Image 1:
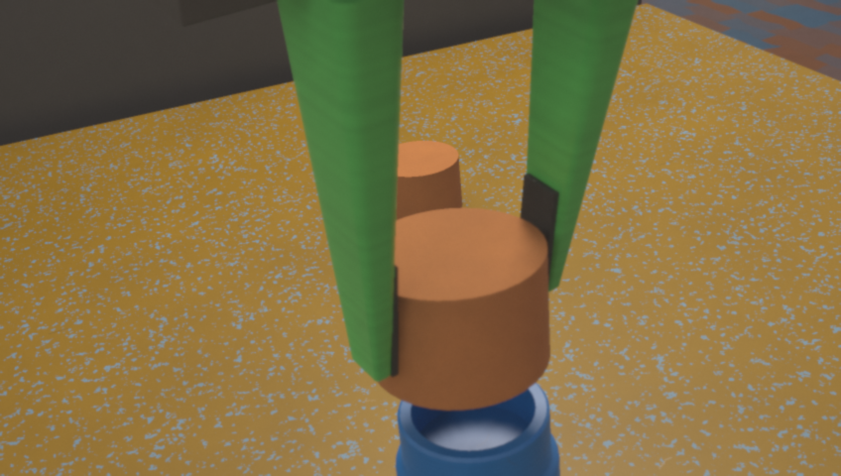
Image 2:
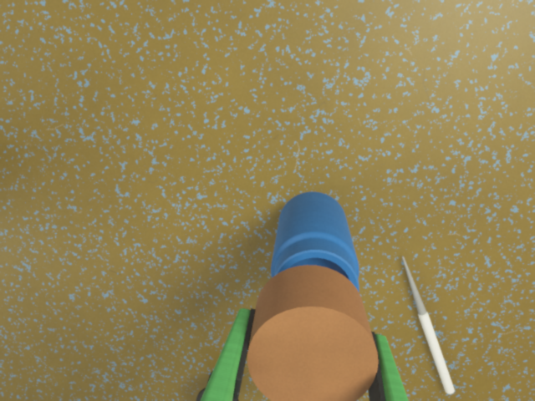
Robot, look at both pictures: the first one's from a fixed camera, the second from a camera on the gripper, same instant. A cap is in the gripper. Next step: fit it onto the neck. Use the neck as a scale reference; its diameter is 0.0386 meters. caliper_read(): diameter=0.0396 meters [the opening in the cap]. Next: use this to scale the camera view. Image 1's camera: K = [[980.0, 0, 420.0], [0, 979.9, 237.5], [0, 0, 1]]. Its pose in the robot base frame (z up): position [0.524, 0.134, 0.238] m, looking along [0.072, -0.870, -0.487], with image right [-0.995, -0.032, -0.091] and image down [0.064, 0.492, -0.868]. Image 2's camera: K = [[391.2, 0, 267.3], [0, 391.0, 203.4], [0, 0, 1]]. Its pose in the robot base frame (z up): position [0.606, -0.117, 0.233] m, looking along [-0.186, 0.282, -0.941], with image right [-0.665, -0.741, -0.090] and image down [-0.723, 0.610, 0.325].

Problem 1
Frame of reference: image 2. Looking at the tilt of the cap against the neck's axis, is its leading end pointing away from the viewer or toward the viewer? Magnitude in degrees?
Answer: away, 1°
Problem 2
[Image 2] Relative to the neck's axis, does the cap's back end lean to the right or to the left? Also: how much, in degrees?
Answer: right, 1°
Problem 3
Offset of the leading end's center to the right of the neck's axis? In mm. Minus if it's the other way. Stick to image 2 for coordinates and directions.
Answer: -2.9
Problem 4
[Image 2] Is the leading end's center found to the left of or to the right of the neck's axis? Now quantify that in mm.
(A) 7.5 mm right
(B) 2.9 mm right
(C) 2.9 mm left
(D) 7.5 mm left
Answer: C
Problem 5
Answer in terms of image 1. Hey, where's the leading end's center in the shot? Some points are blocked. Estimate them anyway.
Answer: (459, 354)
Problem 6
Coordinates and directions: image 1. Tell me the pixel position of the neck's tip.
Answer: (472, 407)
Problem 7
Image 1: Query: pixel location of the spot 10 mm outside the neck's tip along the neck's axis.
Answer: (470, 376)
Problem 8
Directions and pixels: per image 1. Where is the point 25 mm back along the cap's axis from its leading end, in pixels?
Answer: (452, 265)
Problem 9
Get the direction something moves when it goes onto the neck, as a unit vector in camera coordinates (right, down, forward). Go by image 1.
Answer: [0.09, 0.87, 0.49]
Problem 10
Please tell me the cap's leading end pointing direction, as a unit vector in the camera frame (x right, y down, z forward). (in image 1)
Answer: [0.09, 0.88, 0.47]
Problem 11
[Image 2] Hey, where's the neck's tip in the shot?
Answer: (315, 289)
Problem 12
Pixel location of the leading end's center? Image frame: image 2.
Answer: (309, 313)
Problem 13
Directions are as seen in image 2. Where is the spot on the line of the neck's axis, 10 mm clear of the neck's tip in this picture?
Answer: (315, 302)
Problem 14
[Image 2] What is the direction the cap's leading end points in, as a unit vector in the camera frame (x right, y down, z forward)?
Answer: [0.07, -0.31, 0.95]
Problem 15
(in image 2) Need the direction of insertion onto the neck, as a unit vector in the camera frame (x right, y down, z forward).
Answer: [0.09, -0.33, 0.94]
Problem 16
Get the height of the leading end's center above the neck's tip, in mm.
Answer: 18.2 mm
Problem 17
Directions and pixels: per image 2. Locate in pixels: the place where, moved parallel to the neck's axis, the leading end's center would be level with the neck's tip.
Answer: (308, 289)
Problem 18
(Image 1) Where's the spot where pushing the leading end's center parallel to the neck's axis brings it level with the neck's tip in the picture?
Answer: (465, 413)
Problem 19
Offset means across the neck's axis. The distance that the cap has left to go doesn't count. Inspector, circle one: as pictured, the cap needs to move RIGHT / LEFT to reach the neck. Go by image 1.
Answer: Right
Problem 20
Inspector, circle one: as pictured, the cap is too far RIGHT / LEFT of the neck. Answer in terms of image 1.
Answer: Left
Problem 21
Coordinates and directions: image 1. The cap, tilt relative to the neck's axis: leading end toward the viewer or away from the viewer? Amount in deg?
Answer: toward, 1°
